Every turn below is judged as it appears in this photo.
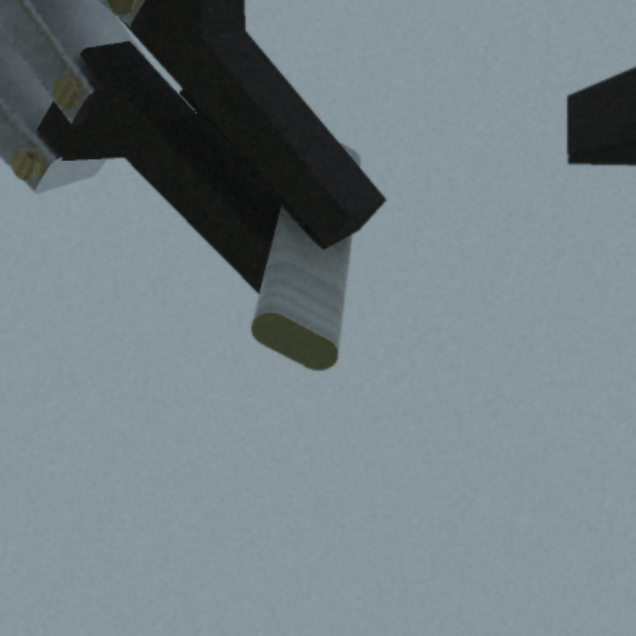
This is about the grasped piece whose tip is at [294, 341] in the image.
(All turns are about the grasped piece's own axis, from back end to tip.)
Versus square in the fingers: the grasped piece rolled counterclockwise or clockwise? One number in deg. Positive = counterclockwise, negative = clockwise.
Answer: 4.3

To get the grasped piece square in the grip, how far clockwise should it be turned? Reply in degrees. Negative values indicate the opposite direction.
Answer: 4.3

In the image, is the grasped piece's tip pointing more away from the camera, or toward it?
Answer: toward
